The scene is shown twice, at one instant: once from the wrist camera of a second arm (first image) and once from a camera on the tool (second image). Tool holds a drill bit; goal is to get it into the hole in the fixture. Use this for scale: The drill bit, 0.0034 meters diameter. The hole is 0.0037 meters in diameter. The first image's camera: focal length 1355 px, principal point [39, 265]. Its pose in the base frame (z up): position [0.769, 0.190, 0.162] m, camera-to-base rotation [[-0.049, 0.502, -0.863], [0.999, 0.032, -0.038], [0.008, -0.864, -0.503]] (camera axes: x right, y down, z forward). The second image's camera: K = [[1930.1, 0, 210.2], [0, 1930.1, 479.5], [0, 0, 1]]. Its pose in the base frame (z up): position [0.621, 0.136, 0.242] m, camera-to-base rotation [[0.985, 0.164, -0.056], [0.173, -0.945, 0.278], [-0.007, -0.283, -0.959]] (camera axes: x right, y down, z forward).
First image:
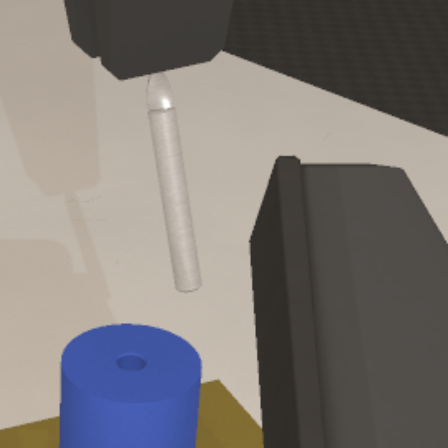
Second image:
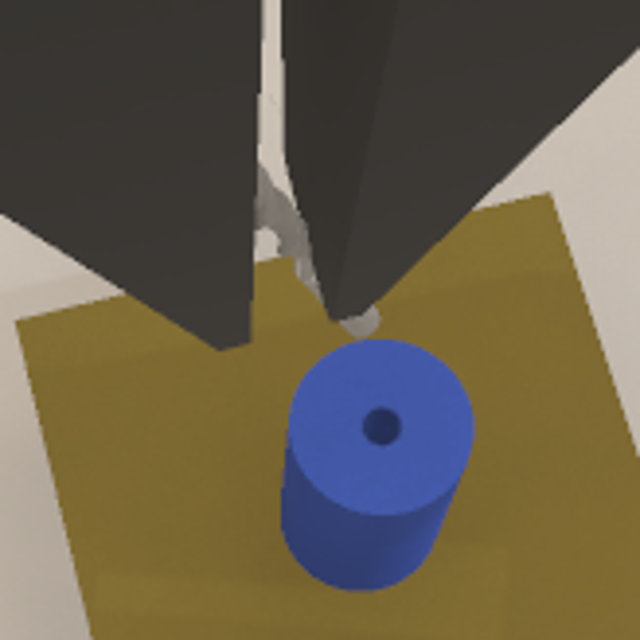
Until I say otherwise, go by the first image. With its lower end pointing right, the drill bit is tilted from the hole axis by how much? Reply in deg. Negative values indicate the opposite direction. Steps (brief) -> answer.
Lower end at [189, 288]
20 mm back along its center line: [165, 135]
If it were straight, that would be at [199, 144]
The difference has a component of 34.5 px left
At about 8.35 px/mm, that's 34.5 / 8.35 = 4.1 mm
Its tail end leans asin(4.1 / 20) = 12° that way, so its lower end points right
So: 12
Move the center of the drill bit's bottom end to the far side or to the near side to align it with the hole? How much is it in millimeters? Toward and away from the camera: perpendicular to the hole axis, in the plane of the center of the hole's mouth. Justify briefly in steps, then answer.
The first image: lower end at [189, 288], hole at [131, 361]
The second image: lower end at [362, 320], hole at [381, 425]
Let g be the gap along the axis, d the offset away from the first image's camera, and s the offset to the right in the first image
s ≈ 6.7 mm
In the first image it looks 9.6 mm out along the axis: 0.83 g + 0.56 d - 0.01 s = 9.6
In the second image it looks -4.1 mm across the axis (right is positive): -1.0 d - 0.02 s = -4.1
Solving: g = 9.0 mm, d = 4.0 mm
So: near side, 4.0 mm
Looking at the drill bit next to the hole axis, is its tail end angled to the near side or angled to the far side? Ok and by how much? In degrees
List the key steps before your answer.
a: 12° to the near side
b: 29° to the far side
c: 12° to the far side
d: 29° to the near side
If it were straight, the drill bit would be seen about 59° from end-on
It's seen about 71° from end-on
Its tail end leans 71 - 59 = 12° to the far side, so its lower end points to the near side
So: c
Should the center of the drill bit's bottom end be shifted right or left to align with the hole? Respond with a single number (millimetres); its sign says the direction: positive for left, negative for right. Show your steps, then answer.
Lower end at [189, 288], hole at [131, 361]
Gap along the axis ≈ 9.0 mm
Pushed straight in, it lands at [184, 348]
Its miss has a component of 52.3 px right
Scale that way ≈ 7.81 px/mm
Offset = 52.3 / 7.81 = 6.7 mm
So: 6.7
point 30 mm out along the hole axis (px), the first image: [142, 148]
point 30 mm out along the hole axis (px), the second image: [409, 312]
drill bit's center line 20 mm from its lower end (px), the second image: [321, 271]
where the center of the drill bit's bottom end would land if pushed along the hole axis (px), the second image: [356, 353]
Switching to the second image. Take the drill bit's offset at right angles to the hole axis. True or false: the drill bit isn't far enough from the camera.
False
